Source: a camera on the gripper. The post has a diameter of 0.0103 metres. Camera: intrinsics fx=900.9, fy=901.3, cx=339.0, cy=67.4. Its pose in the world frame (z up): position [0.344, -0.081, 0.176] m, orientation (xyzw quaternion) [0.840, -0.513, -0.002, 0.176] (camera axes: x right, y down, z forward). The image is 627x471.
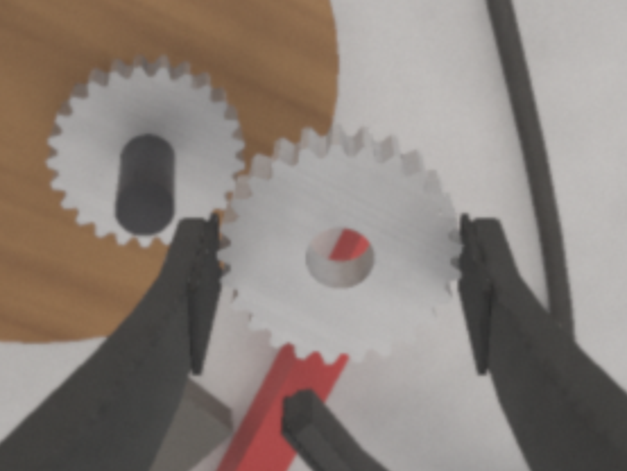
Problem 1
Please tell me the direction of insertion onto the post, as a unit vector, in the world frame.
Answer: [0.00, 0.00, -1.00]

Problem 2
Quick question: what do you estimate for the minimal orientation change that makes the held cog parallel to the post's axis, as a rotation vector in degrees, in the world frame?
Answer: [9, 5, 0]

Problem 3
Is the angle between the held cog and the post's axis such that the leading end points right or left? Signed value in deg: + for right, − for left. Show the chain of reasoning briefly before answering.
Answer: Leading end at (340, 232)
10 mm back along its center line: (340, 263)
If it were straight, that would be at (351, 263)
The difference has a component of 11.6 px left
At about 6.61 px/mm, that's 11.6 / 6.61 = 1.8 mm
Its rear end leans asin(1.8 / 10) = 10° that way, so its leading end points right
=> +10

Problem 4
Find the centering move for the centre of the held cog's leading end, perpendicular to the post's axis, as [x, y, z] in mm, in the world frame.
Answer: [-15.4, 27.1, 0.0]

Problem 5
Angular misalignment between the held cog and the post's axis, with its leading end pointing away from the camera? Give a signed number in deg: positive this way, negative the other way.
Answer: +1

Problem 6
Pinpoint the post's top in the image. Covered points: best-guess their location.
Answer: (144, 209)

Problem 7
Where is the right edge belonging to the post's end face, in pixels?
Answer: (175, 204)

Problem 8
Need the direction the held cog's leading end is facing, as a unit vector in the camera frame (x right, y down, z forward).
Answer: [0.00, -0.30, 0.95]

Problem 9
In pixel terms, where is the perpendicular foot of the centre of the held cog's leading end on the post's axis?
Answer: (142, 251)

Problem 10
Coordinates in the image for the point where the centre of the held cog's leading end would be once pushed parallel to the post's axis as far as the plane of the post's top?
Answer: (325, 193)
